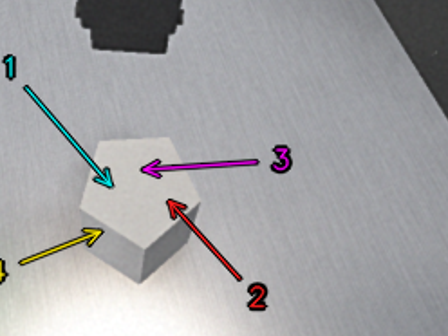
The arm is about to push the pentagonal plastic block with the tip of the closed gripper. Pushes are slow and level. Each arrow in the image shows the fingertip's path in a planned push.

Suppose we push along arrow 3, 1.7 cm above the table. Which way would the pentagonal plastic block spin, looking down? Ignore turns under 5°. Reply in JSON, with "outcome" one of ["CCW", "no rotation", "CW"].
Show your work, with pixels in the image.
The push goes from (256, 162) to (144, 169).
In the image, it goes mostly left.
The center of mass is at (136, 208).
The push's line passes above the center of mass.
Pushing left, above the center of mass, turns it counterclockwise.
Answer: {"outcome": "CCW"}
